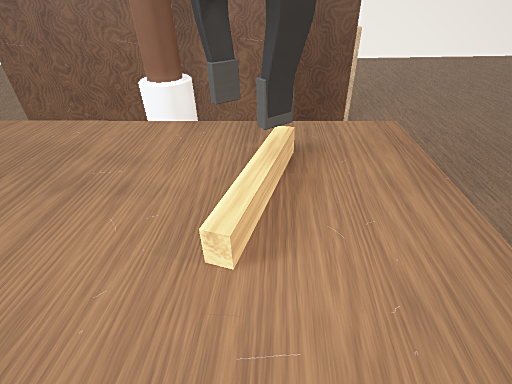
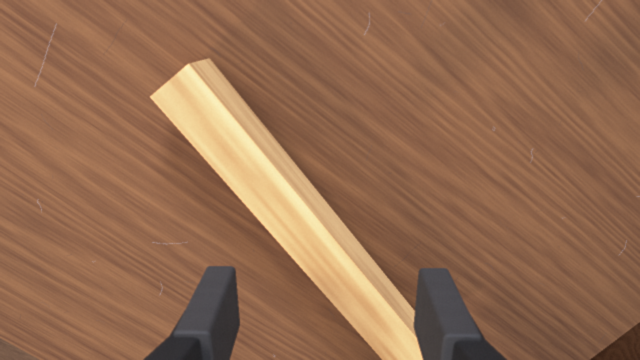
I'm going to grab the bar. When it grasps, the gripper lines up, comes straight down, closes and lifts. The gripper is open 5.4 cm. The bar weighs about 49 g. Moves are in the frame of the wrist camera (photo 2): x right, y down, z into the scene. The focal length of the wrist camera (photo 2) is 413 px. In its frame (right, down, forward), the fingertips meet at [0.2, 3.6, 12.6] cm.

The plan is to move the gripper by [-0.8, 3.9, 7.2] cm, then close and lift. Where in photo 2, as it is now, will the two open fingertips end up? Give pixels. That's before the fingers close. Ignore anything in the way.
[251, 336] and [364, 337]

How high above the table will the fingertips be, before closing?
1.4 cm

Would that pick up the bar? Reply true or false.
false
